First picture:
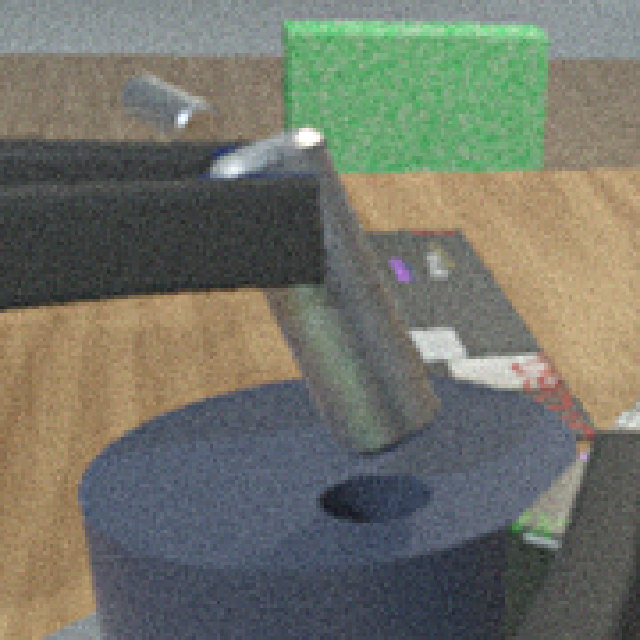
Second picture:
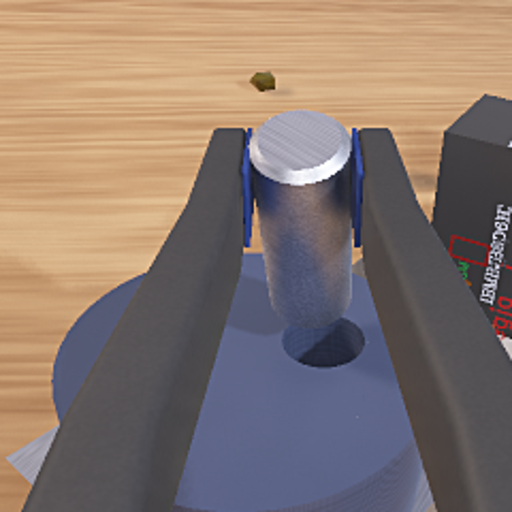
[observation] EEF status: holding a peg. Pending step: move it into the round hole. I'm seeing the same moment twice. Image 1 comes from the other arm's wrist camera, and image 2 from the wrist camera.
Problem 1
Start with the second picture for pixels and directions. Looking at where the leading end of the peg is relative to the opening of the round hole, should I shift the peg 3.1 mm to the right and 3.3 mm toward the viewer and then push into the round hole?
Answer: Not yet. Swing the peg's tail end 2° to the right and 19° away from the viewer, pivoting on its tip. Then make that move, and slide it straight in.
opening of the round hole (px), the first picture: (376, 497)
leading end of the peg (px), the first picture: (392, 434)
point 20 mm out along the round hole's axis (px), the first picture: (367, 390)
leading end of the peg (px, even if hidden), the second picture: (311, 297)
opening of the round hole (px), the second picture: (323, 340)
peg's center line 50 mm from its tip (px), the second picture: (300, 152)
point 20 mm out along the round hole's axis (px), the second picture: (325, 273)
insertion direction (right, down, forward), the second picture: [0.00, 0.91, 0.41]
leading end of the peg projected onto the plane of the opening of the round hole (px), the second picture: (310, 330)
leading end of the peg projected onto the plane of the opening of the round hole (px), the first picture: (396, 488)
